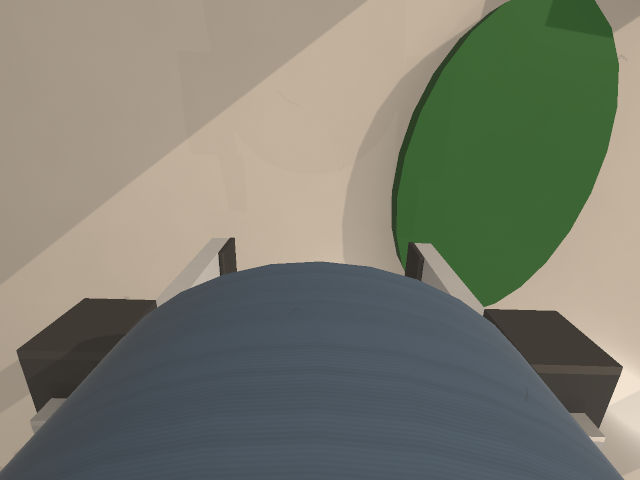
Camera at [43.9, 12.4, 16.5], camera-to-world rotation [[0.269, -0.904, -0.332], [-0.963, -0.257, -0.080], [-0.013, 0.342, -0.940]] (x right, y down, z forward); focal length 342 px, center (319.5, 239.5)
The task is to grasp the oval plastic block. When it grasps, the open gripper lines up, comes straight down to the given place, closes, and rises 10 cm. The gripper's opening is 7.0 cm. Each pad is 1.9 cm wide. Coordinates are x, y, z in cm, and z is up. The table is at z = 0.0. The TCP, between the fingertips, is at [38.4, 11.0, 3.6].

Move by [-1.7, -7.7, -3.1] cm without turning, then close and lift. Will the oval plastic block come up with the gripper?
No

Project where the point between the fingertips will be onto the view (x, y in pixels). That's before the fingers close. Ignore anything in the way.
[451, 302]

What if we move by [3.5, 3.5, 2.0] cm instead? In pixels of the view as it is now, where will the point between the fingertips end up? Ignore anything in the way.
[243, 159]

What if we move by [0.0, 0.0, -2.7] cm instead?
[321, 239]

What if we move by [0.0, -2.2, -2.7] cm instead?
[364, 250]

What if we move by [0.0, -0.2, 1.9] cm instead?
[326, 282]

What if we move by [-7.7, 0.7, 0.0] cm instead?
[263, 396]

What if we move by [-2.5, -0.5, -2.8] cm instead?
[318, 285]

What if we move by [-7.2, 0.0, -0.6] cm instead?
[282, 383]
